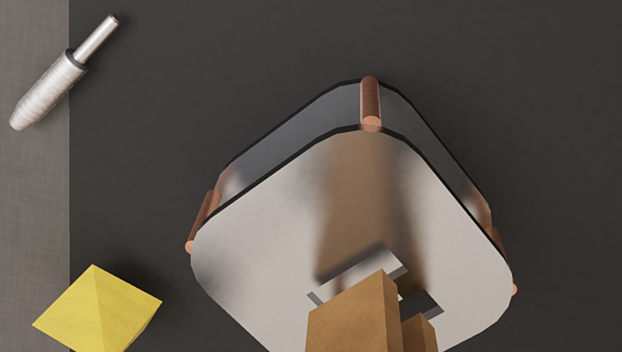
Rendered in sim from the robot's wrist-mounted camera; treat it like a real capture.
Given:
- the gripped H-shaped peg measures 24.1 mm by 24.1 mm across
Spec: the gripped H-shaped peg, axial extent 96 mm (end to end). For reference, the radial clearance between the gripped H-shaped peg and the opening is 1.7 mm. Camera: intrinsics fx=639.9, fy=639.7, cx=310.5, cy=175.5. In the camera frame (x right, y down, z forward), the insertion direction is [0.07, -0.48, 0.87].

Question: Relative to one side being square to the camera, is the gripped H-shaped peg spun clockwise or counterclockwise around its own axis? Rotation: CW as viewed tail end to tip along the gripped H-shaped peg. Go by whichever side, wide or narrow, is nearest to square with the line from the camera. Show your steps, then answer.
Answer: Across its tip, its midline runs from (336, 340) to (408, 299)
Square to the camera, that would run from (326, 321) to (416, 319)
So it's rolled about 34° counterclockwise
Answer: Counterclockwise
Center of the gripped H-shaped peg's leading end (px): (371, 320)
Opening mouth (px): (375, 303)
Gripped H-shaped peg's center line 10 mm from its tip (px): (372, 345)
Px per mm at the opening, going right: 3.6
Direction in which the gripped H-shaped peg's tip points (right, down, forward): [0.06, -0.44, 0.89]
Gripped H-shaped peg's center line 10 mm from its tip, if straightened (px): (372, 347)
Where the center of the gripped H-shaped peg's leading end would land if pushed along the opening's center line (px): (371, 302)
